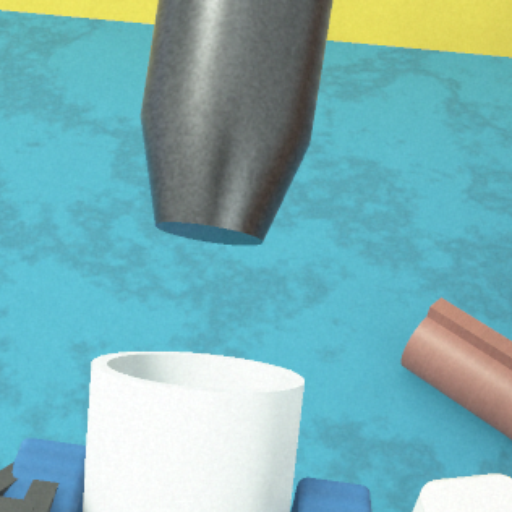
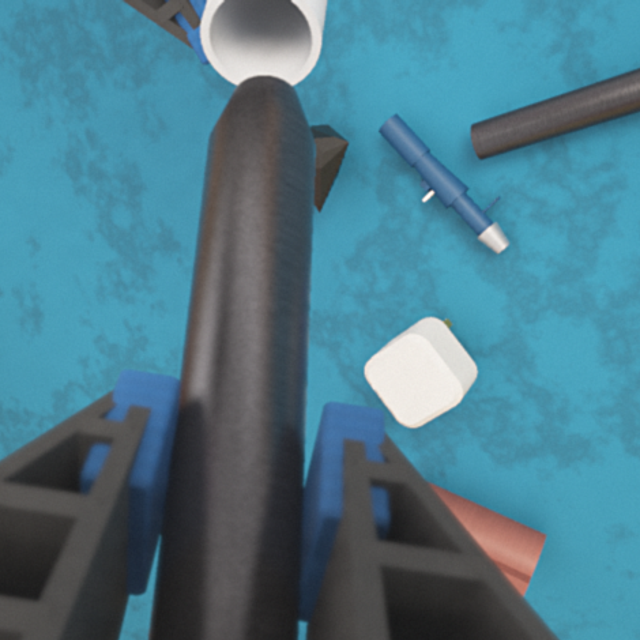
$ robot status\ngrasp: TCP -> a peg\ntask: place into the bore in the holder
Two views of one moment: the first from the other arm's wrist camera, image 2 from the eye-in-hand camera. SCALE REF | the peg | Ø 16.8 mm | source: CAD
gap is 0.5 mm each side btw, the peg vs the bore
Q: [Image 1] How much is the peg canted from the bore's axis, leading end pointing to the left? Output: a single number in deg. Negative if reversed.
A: +4

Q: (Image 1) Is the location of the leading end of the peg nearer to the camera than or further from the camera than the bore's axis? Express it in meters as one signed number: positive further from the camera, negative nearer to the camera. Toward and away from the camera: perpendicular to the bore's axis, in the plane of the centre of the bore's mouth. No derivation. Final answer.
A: +0.0036

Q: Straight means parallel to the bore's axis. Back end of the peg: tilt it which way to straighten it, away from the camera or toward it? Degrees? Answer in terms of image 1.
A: Toward the camera, 10°

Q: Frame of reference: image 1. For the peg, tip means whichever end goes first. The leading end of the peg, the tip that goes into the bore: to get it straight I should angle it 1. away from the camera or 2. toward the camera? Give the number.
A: 1
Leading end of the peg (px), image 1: (208, 234)
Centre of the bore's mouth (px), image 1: (198, 369)
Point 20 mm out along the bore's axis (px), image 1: (217, 157)
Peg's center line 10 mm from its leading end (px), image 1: (224, 132)
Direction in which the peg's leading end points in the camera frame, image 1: [-0.16, 0.99, 0.02]
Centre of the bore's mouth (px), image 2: (260, 39)
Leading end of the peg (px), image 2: (265, 99)
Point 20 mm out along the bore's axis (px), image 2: (243, 112)
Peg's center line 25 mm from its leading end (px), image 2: (255, 227)
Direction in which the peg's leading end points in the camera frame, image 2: [0.06, -0.89, 0.45]
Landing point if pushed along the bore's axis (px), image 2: (274, 53)
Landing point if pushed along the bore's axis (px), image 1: (197, 363)

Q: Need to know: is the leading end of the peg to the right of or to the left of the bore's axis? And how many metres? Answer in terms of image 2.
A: Right, 0.0029 m

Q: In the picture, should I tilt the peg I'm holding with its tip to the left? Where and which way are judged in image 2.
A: No

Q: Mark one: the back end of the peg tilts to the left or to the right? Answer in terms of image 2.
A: right
